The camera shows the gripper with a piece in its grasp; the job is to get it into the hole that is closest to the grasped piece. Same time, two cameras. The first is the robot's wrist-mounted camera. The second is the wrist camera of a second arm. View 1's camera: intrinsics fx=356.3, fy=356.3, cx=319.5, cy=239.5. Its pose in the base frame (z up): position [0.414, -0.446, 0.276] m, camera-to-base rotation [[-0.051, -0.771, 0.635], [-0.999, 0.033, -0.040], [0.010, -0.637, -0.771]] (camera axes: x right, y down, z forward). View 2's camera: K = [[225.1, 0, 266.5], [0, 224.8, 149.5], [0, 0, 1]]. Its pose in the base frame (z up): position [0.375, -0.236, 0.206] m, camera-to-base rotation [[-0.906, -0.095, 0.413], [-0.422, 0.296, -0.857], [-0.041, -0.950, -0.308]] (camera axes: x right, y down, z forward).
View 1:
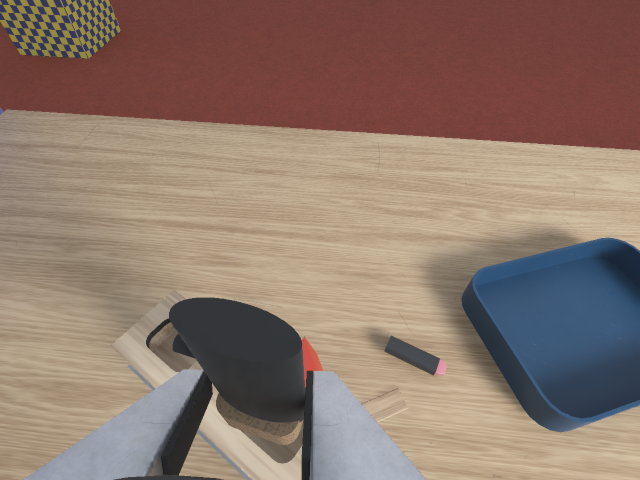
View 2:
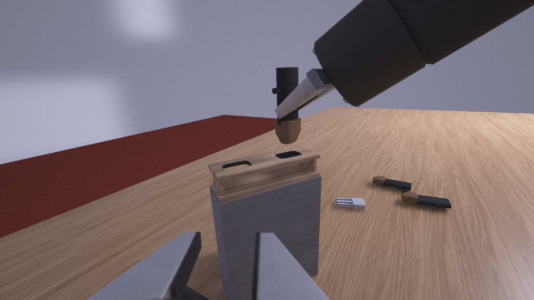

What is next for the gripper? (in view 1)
Turn the piece 19° clockwise, as seen from its tail end. Then push it straight in.
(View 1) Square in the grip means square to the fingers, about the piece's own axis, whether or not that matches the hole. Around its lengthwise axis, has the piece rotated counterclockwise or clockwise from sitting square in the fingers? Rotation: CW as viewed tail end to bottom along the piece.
Clockwise
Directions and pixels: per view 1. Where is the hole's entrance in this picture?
(272, 425)
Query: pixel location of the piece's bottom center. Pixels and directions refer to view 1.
(269, 417)
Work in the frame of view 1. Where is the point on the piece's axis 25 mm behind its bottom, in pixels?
(260, 394)
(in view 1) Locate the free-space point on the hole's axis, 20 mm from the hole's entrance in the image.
(266, 410)
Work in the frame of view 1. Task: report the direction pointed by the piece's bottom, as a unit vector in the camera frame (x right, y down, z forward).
[-0.01, 0.64, 0.77]
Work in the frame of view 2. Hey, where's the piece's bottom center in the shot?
(288, 142)
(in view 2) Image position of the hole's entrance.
(288, 154)
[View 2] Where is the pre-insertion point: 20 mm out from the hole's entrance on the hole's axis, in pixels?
(288, 134)
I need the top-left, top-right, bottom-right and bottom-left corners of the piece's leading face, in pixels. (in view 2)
(279, 143), (289, 139), (297, 141), (287, 144)
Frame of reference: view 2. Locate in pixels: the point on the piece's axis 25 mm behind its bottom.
(288, 116)
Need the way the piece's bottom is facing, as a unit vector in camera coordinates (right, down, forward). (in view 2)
[0.04, 0.95, 0.31]
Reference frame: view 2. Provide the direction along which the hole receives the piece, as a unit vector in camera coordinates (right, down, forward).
[0.04, 0.95, 0.31]
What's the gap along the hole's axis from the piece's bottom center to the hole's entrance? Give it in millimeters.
13 mm
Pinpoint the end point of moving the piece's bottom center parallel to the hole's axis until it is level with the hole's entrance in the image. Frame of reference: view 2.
(288, 154)
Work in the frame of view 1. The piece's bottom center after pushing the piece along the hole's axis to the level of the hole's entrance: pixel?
(272, 425)
